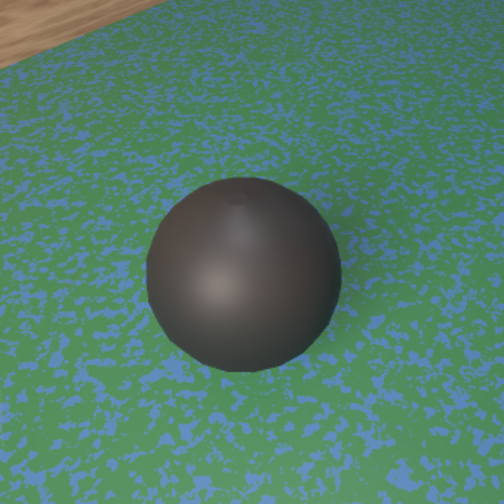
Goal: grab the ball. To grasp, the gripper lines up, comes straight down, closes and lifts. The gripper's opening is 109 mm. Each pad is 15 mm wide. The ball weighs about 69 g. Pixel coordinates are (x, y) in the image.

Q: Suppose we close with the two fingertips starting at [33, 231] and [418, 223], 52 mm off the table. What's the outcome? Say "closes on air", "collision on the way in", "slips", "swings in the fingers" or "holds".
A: slips
